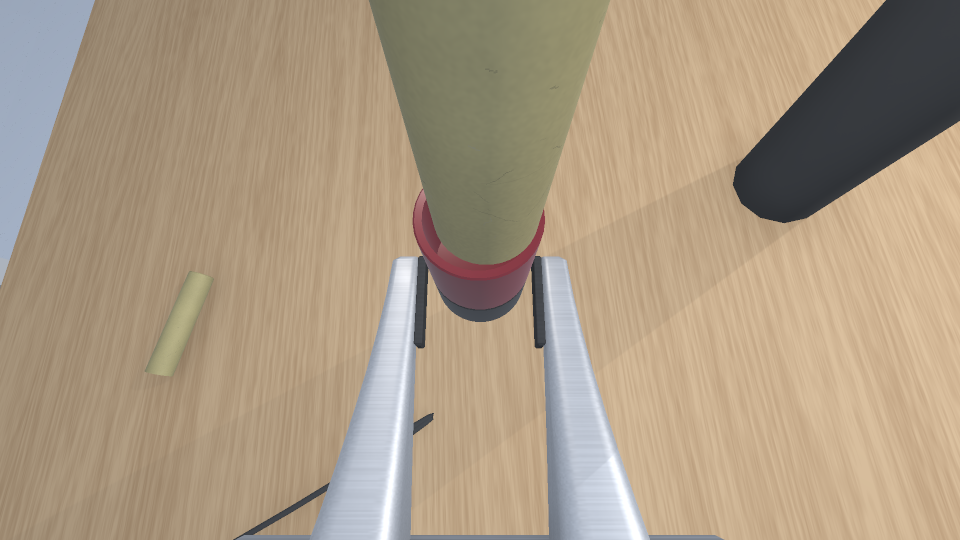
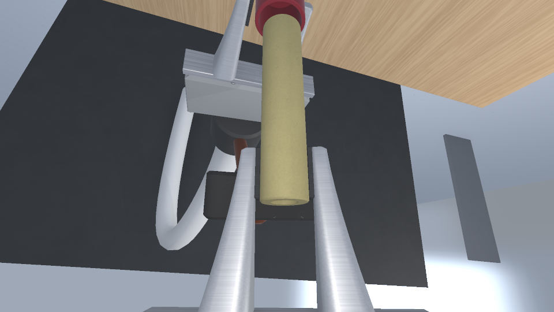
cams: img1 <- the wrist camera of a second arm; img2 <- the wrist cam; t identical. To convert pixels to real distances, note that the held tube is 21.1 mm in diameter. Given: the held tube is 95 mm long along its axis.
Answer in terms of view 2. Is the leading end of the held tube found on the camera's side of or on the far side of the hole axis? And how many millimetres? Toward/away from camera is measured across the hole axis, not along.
2.1 mm to the far side
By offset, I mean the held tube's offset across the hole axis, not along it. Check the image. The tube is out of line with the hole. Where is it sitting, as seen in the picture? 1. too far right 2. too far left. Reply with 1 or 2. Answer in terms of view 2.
1
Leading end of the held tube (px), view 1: (486, 214)
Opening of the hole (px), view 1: (478, 216)
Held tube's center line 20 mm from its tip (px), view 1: (486, 154)
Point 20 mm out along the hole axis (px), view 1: (476, 162)
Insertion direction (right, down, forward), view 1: [0.01, 0.28, 0.96]
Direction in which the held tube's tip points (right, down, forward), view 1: [0.01, 0.28, 0.96]
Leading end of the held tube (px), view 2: (281, 31)
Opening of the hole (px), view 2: (280, 22)
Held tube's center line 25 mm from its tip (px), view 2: (282, 68)
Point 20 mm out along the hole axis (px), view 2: (280, 51)
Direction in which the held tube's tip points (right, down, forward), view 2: [0.00, -0.95, 0.32]
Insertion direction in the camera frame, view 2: [0.00, -0.95, 0.31]
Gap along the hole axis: 4.2 mm
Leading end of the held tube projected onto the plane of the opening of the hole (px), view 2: (281, 26)
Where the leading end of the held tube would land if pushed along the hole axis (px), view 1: (485, 223)
